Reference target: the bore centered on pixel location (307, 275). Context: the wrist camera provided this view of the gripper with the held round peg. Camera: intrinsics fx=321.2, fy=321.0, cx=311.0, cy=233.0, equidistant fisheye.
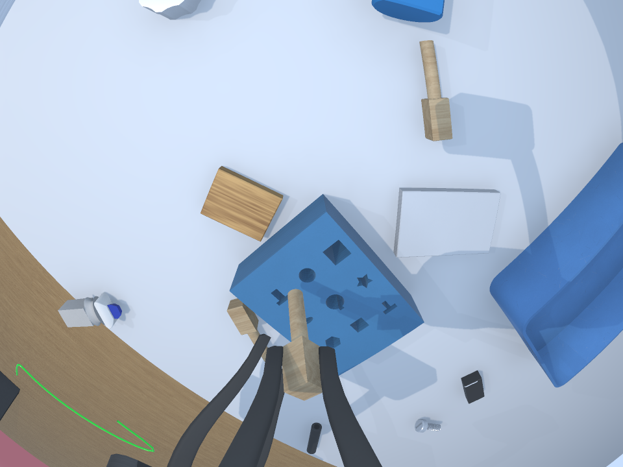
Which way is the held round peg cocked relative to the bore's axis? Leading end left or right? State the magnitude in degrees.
5° left

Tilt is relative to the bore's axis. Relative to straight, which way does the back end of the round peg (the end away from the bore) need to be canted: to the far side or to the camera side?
Camera side

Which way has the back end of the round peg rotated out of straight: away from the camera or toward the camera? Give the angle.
Away from the camera, 10°

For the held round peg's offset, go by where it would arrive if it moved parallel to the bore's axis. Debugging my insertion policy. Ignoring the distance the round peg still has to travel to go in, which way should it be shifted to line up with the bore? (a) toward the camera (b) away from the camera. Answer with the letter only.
a
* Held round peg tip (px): (295, 294)
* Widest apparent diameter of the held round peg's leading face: 15 px
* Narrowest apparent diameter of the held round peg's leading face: 11 px
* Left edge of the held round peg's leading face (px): (287, 294)
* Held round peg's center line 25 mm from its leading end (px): (299, 331)
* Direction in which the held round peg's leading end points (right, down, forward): [-0.11, -0.56, 0.82]
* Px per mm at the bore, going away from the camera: 1.5
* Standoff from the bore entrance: 12.8 mm
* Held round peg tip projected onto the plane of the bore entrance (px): (295, 281)
